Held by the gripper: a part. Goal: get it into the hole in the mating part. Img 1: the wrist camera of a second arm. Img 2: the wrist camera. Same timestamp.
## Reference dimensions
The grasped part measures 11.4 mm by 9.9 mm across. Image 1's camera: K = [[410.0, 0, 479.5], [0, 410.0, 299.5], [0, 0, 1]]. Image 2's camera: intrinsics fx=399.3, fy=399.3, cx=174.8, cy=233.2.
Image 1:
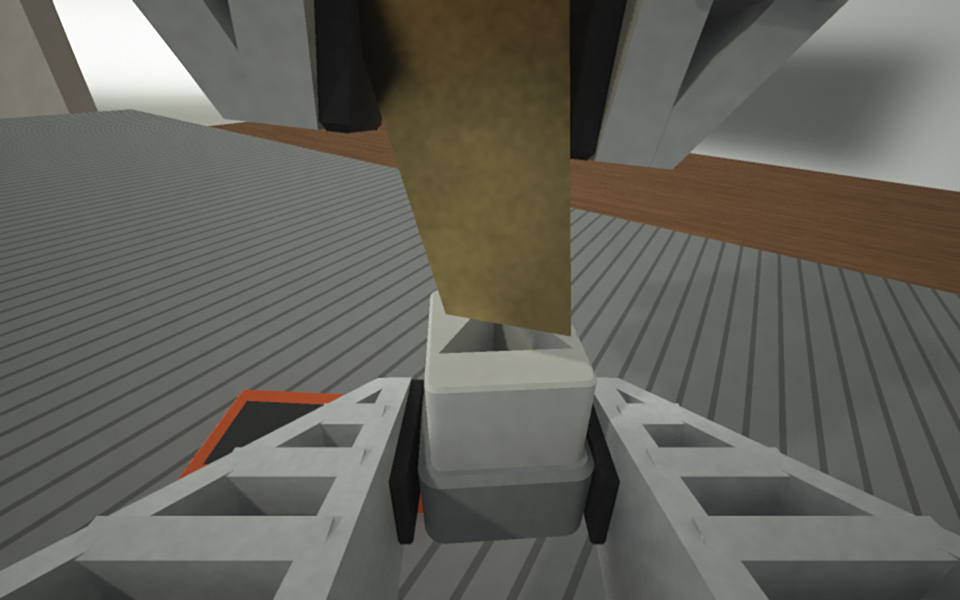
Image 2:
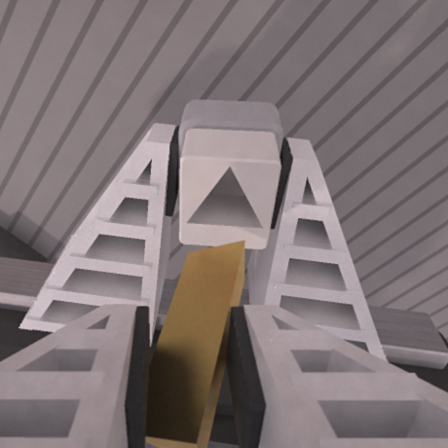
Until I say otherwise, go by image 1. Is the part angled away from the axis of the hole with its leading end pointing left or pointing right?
Right

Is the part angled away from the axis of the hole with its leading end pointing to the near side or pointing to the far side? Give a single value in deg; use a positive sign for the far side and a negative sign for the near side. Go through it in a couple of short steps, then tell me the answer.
If it were straight, the part would be seen about 59° from end-on
It's seen about 45° from end-on
Its back end leans 59 - 45 = 14° to the near side, so its leading end points to the far side
So: 14

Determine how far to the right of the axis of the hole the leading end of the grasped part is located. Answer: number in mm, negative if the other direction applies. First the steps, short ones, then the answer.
Leading end at [516, 298], hole at [502, 328]
Gap along the axis ≈ 7.3 mm
Pushed straight in, it lands at [512, 360]
Its miss has a component of 11.9 px right
Scale that way ≈ 9.44 px/mm
Offset = 11.9 / 9.44 = 1.3 mm
So: 1.3

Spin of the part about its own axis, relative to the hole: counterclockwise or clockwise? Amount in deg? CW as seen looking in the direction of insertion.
Clockwise, 26°

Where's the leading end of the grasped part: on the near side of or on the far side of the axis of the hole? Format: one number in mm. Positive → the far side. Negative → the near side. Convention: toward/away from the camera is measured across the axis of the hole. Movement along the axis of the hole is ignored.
-5.5
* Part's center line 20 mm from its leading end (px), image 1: [481, 52]
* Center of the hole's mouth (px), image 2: [226, 207]
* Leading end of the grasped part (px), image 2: [225, 258]
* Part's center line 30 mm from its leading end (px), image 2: [175, 445]
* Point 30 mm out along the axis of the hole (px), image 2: [222, 348]
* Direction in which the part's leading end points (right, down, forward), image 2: [0.29, -0.74, 0.60]
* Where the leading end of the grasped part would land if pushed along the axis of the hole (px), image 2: [226, 232]
